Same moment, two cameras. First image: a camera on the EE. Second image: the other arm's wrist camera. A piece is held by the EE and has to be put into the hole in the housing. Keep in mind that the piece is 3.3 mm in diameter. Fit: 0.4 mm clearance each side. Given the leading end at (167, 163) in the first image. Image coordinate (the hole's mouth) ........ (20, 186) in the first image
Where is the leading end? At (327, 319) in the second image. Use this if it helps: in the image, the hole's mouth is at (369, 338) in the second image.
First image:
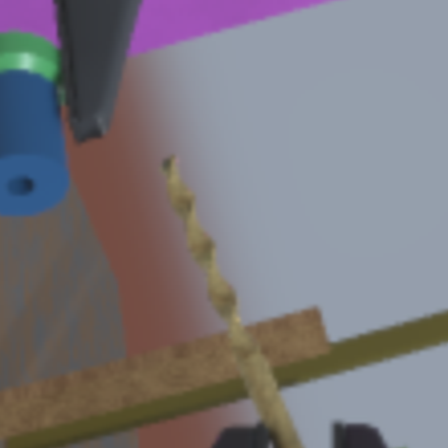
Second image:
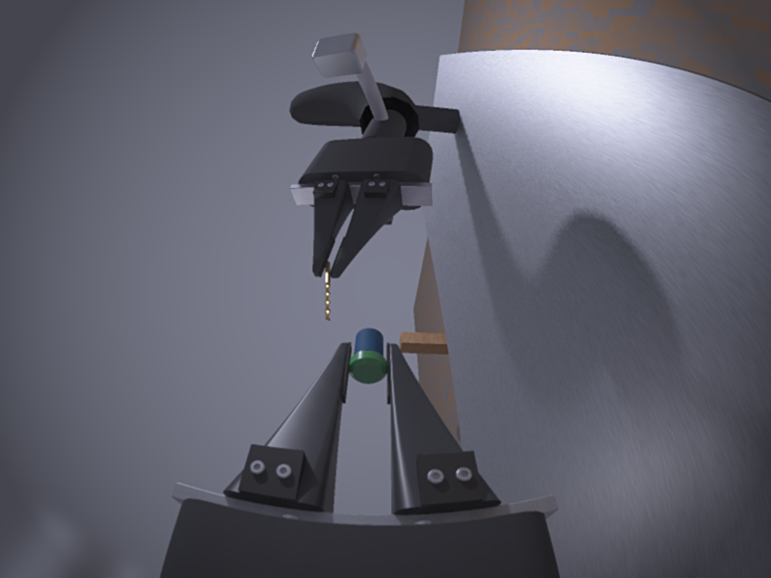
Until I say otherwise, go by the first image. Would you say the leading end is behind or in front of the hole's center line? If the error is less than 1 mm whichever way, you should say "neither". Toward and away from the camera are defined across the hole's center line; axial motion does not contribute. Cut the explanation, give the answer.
in front
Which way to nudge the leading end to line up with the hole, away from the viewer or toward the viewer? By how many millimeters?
away, 9 mm
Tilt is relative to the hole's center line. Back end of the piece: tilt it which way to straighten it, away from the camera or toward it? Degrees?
Away from the camera, 3°
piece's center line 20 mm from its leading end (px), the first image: (215, 278)
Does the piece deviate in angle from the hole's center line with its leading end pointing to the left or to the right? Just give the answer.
left
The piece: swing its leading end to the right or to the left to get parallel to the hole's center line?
right
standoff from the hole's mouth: 7 mm
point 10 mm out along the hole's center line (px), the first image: (26, 244)
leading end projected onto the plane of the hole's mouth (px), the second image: (325, 327)
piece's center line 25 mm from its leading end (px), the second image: (327, 291)
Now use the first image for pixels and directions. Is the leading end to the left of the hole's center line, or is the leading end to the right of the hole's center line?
right
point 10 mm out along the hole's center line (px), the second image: (370, 326)
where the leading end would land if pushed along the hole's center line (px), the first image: (160, 123)
